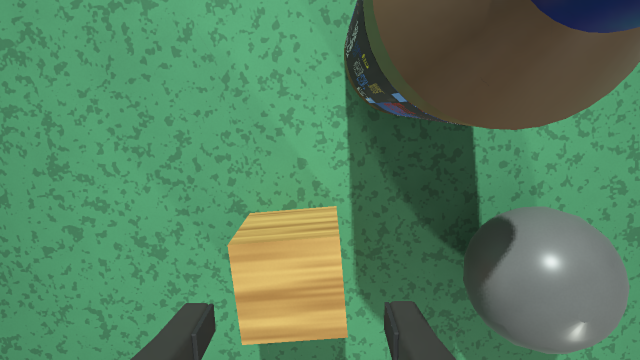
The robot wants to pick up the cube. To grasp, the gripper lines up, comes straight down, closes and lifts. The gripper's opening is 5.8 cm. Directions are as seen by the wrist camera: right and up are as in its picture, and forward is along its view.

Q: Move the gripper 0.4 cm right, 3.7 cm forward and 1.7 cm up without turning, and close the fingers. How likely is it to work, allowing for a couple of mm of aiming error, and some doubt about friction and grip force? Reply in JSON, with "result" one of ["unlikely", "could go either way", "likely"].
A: {"result": "unlikely"}
